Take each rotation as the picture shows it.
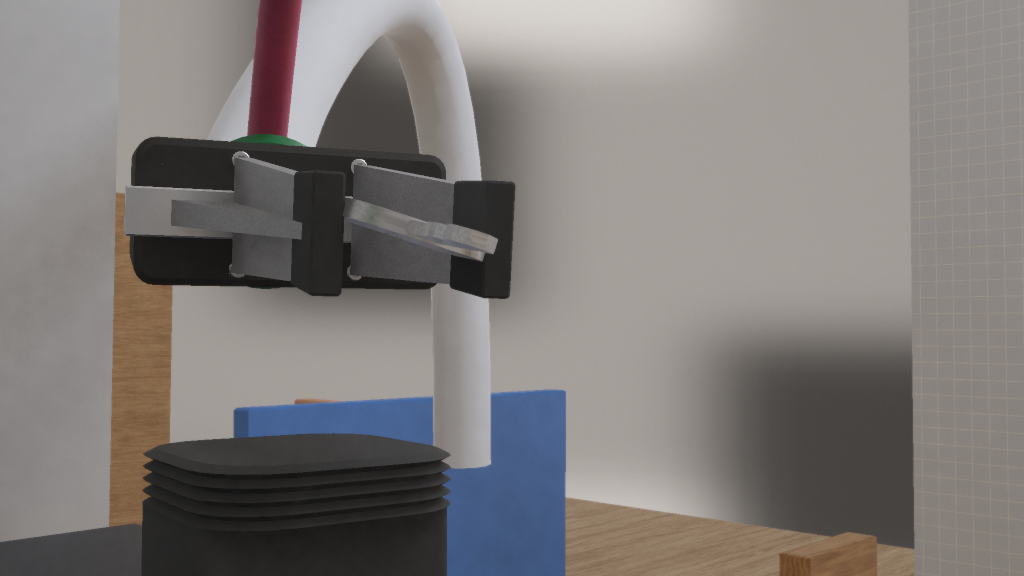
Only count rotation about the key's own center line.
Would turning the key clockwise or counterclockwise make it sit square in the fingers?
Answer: counterclockwise
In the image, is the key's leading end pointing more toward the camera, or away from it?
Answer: toward
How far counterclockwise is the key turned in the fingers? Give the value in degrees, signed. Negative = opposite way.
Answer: -15.6
